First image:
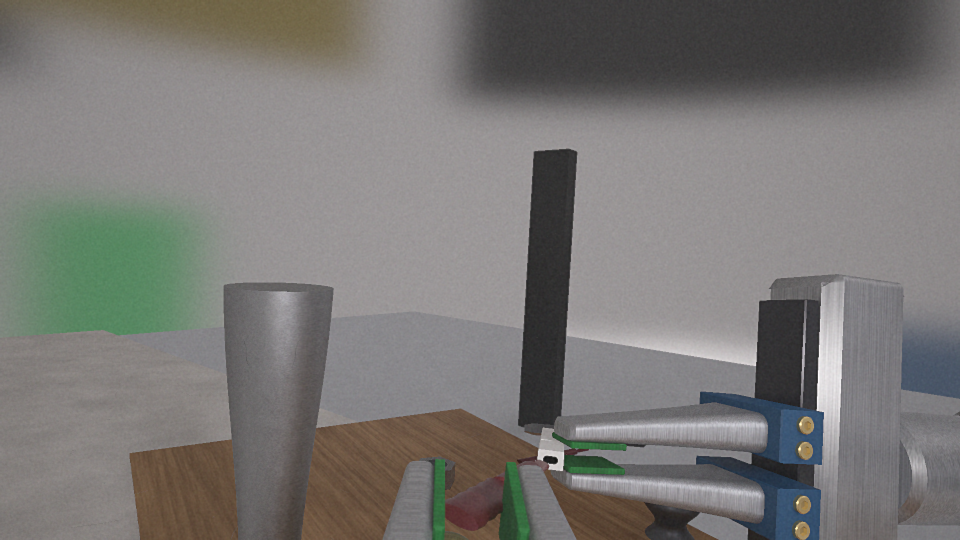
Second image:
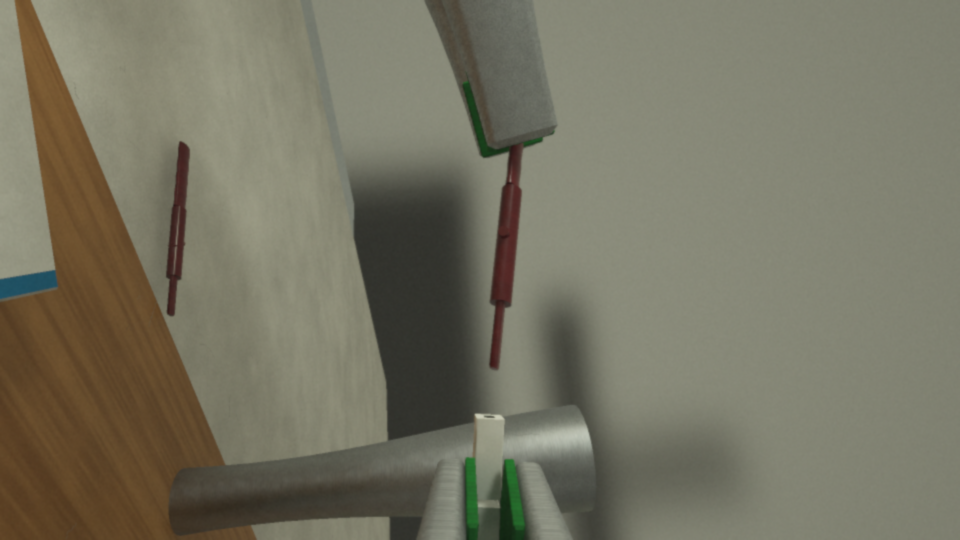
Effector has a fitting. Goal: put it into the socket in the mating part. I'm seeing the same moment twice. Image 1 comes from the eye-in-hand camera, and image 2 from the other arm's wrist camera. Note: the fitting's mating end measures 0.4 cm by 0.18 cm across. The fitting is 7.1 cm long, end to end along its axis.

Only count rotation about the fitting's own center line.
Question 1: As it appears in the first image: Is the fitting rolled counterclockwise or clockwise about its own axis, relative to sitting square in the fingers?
Clockwise
